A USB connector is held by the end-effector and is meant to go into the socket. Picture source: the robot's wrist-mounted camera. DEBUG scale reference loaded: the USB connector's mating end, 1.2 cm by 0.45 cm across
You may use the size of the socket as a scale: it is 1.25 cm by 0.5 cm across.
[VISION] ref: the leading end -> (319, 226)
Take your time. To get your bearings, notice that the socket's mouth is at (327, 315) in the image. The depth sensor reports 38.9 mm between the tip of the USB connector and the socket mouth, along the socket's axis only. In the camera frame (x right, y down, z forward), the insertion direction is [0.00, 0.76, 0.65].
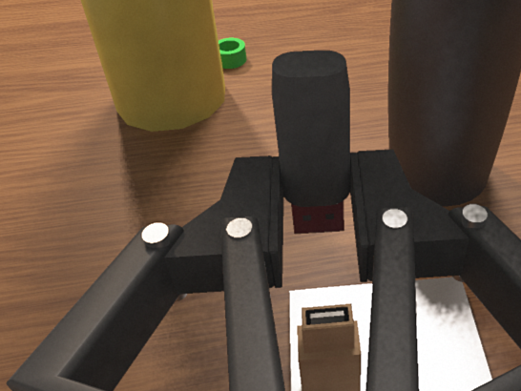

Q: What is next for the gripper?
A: Shift the USB connector 1 mm to the right. Then guide it straight in.
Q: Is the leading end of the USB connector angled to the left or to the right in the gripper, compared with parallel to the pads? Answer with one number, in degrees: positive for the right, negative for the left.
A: 0
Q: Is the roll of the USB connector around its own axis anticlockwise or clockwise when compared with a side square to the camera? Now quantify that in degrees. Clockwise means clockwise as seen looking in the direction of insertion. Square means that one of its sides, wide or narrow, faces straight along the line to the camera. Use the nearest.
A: clockwise, 1°
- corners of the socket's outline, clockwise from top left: (305, 309), (348, 306), (349, 321), (305, 325)
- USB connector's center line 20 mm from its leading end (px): (315, 165)
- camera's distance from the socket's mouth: 16.5 cm
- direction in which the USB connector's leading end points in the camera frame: [0.00, 0.76, 0.65]
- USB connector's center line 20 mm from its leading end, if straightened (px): (315, 165)
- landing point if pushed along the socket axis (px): (324, 316)
